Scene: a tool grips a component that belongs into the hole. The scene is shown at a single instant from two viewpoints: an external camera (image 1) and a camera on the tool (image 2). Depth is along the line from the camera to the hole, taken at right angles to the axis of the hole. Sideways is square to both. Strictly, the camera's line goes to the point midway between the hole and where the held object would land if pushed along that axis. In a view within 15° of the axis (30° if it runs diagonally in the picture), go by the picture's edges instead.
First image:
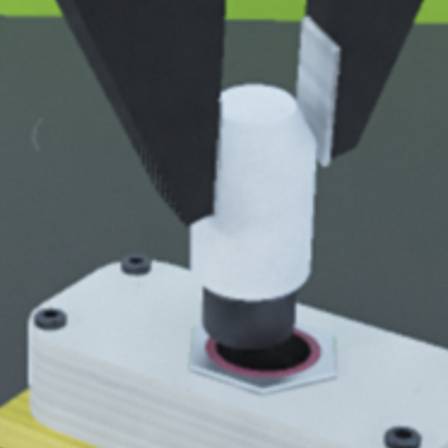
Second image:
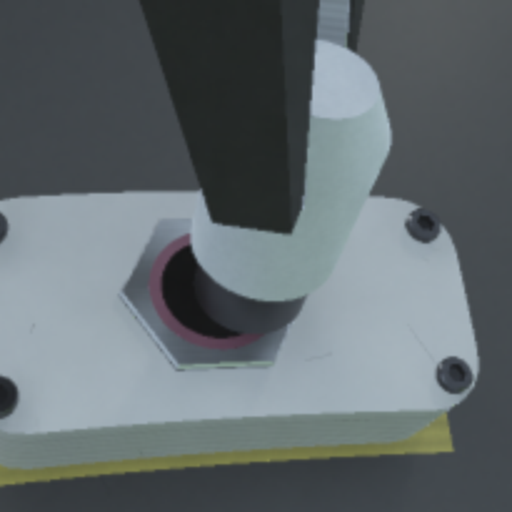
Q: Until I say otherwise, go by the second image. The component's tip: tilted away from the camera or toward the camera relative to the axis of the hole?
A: toward

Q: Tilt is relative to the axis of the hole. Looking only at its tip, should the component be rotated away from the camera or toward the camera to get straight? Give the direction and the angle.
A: Away from the camera, 5°

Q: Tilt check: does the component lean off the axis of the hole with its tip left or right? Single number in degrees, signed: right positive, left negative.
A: +7

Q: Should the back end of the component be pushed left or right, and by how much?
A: Right, 7°
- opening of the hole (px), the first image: [263, 348]
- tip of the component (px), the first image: [248, 333]
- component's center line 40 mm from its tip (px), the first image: [254, 131]
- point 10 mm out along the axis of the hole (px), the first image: [265, 296]
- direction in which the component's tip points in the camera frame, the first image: [0.02, 0.84, 0.54]
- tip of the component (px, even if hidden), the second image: [247, 296]
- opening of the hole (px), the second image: [216, 288]
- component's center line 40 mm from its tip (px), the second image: [310, 107]
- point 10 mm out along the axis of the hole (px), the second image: [232, 256]
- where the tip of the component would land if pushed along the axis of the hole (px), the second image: [245, 298]
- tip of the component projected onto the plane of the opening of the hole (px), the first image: [247, 337]
